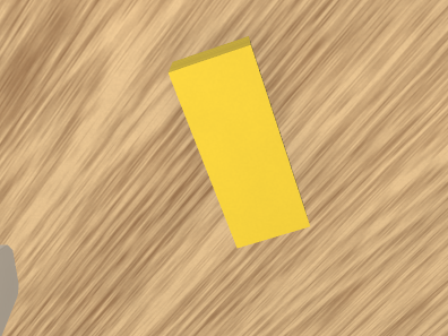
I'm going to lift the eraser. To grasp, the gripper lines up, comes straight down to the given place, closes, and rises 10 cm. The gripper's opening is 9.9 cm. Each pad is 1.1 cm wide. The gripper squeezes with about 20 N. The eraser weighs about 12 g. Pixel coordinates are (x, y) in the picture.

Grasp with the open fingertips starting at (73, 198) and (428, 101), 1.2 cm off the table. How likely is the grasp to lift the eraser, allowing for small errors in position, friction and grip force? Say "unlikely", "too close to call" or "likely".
too close to call
